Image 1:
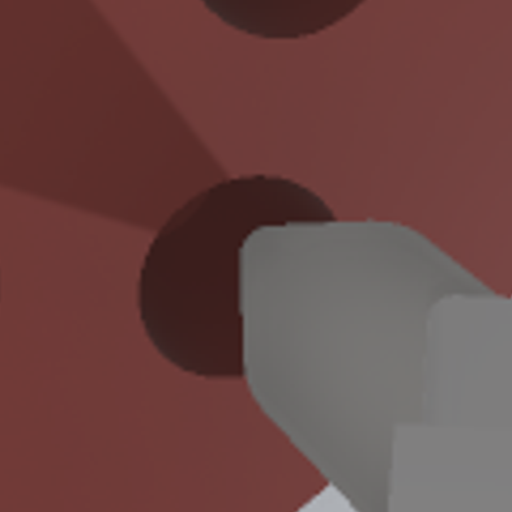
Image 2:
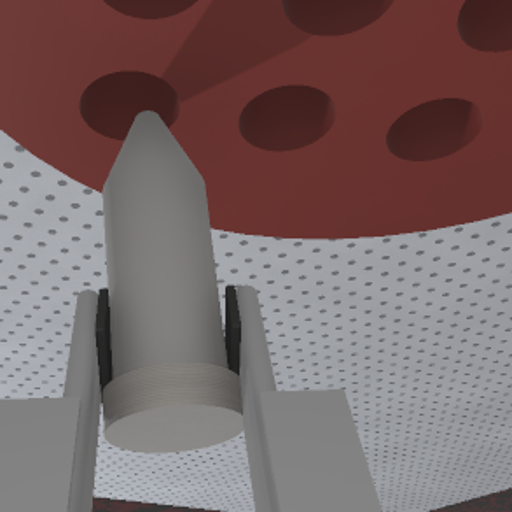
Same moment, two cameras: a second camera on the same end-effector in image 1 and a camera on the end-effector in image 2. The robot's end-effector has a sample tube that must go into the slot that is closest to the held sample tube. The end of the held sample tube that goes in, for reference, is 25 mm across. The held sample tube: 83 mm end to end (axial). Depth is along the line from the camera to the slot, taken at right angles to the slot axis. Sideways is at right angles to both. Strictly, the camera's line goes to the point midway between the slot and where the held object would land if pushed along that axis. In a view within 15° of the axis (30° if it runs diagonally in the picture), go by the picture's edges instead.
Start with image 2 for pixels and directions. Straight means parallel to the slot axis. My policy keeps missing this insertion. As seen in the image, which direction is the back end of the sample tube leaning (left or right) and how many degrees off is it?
Right, 3 degrees

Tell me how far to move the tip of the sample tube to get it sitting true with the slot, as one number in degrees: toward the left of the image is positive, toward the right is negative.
-3°

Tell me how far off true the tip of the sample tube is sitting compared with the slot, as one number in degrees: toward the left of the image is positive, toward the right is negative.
3°

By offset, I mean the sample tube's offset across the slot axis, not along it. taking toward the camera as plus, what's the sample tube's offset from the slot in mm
-1.7 mm

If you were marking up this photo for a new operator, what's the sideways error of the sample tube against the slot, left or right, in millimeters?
Right, 4.3 mm

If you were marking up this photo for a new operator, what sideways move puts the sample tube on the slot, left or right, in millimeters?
Left, 4.3 mm

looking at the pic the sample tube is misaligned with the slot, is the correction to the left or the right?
to the left
